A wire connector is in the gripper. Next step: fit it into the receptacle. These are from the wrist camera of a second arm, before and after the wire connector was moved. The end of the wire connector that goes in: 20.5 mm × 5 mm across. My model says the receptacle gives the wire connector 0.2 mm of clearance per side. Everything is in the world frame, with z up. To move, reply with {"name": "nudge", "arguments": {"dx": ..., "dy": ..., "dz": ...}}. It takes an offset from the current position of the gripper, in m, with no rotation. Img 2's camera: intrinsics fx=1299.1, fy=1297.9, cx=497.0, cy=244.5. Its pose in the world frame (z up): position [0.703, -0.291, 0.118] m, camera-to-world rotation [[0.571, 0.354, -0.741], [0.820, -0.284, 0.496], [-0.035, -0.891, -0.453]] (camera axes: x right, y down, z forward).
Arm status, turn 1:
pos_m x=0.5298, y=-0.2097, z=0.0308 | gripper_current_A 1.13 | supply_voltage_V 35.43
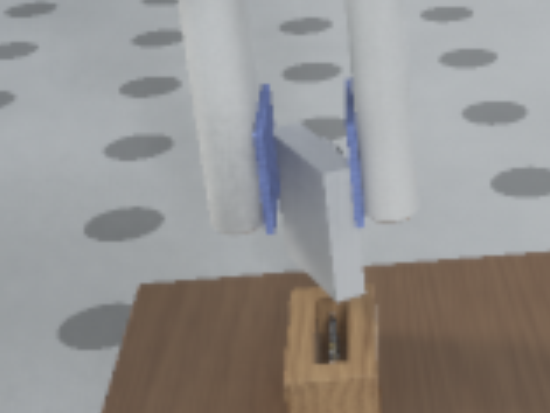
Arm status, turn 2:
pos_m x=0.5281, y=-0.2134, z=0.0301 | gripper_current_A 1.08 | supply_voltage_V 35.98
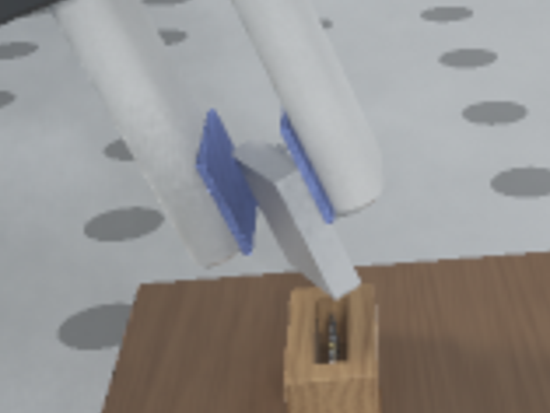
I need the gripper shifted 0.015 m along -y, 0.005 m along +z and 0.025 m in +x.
{"name": "nudge", "arguments": {"dx": 0.0250, "dy": -0.0150, "dz": 0.0050}}
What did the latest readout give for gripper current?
1.08 A
